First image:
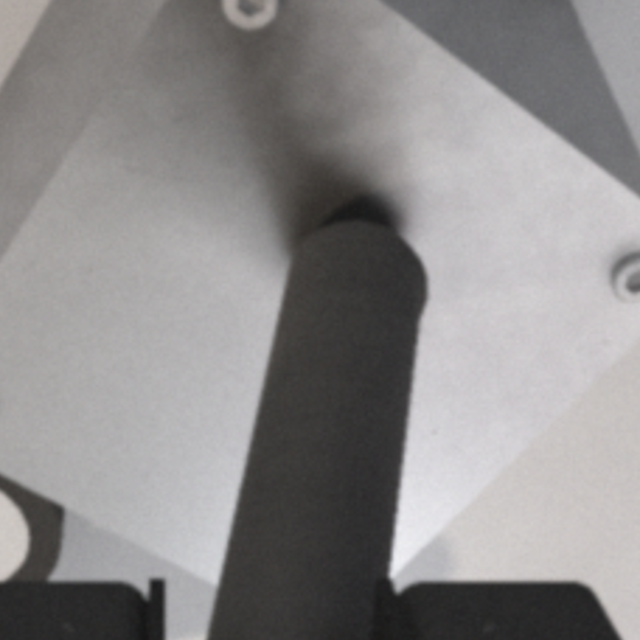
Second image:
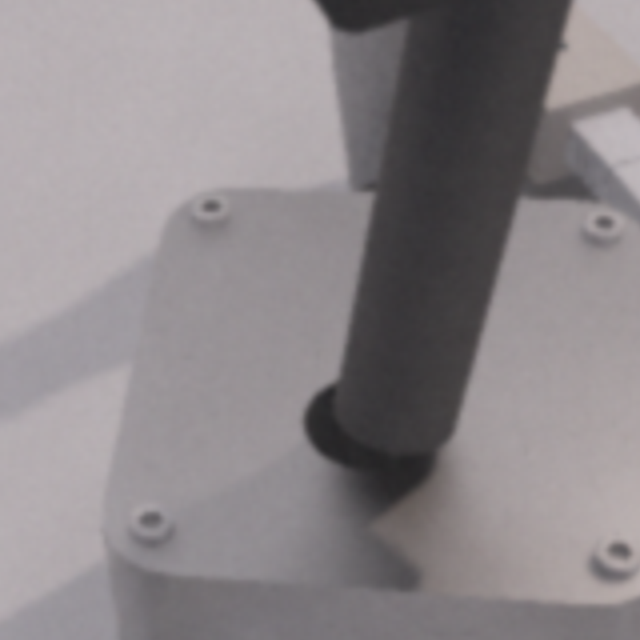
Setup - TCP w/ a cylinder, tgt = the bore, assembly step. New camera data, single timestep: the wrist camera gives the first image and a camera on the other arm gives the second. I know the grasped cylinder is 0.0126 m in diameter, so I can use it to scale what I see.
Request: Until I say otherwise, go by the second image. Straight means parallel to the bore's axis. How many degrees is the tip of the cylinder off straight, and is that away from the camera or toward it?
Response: 8°, toward the camera
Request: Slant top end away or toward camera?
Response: toward
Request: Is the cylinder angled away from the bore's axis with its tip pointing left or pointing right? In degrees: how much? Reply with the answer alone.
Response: left, 7 degrees
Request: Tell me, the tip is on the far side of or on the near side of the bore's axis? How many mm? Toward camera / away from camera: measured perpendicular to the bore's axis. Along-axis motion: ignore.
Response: near side, 2.5 mm
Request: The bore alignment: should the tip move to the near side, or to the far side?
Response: far side
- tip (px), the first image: [355, 284]
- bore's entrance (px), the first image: [356, 295]
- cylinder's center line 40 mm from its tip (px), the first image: [304, 582]
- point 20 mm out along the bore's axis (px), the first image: [375, 419]
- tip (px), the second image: [395, 413]
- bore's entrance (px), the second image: [369, 421]
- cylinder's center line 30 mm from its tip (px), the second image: [459, 139]
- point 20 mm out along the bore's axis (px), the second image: [378, 269]
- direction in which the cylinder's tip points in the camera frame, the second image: [-0.09, 0.68, 0.73]
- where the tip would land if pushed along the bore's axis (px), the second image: [393, 440]
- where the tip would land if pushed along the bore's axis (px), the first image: [351, 261]
